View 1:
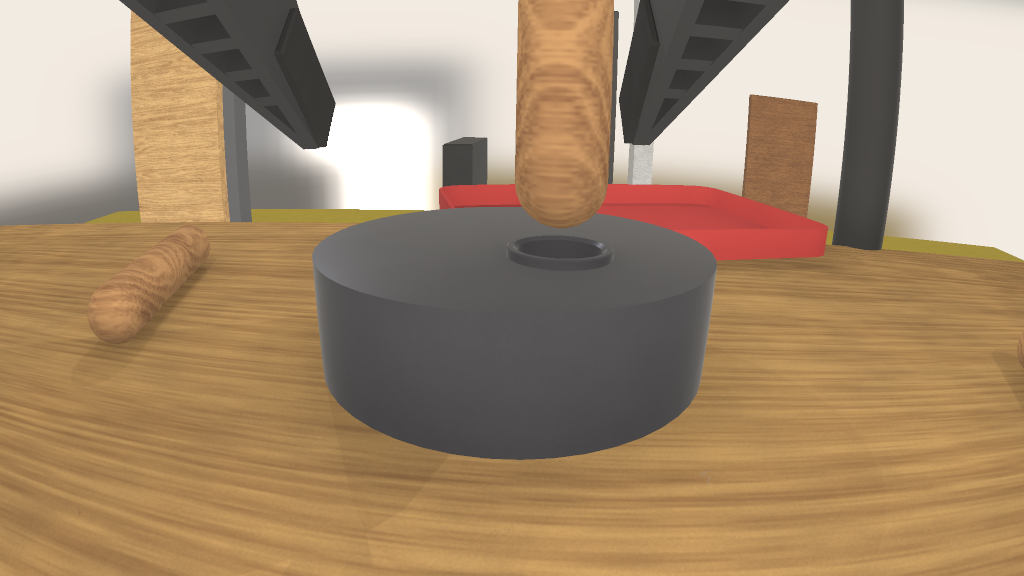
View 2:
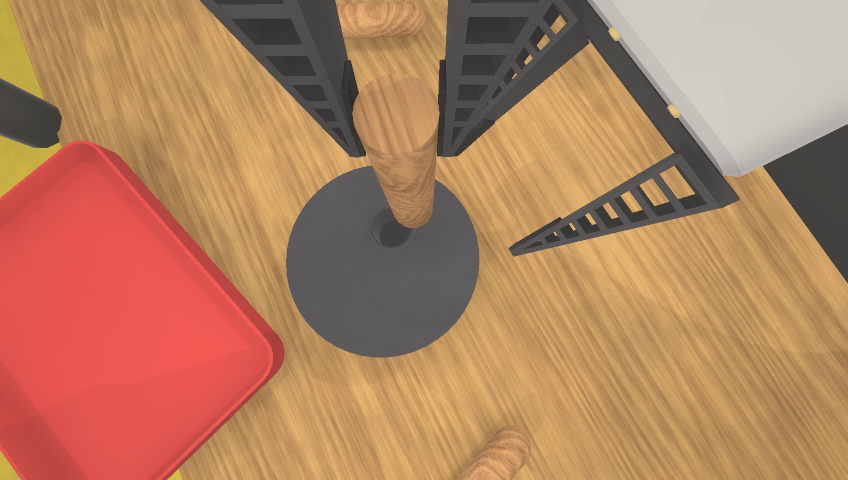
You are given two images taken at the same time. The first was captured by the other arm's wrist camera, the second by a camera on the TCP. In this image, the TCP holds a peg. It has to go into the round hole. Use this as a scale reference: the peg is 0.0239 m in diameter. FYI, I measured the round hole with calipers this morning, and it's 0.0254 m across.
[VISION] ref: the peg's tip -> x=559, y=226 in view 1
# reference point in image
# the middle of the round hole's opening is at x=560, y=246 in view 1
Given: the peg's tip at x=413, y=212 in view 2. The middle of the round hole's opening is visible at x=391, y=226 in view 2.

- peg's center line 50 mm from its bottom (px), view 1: x=565, y=33
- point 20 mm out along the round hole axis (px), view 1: x=562, y=178
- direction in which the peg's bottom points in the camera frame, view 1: [-0.02, 0.95, 0.31]
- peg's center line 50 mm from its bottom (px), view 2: x=409, y=187
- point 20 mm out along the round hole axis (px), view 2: x=387, y=220
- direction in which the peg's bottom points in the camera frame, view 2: [0.01, 0.15, 0.99]
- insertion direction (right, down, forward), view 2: [0.01, 0.15, 0.99]
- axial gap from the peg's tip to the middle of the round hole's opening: 9.4 mm
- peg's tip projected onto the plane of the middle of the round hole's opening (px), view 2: x=414, y=216
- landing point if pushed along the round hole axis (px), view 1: x=558, y=261
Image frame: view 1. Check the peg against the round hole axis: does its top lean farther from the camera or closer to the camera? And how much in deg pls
0.0 deg
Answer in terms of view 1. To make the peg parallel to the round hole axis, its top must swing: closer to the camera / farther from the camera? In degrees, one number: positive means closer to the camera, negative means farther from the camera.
0.0
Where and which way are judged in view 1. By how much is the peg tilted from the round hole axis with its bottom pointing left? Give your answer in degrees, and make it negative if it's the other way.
0.0
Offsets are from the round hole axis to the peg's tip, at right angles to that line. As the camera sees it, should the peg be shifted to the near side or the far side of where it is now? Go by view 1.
the far side
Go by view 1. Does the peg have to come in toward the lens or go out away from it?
out
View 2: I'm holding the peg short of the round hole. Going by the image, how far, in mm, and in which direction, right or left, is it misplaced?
14.9 mm, right
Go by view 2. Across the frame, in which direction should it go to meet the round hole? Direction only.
left
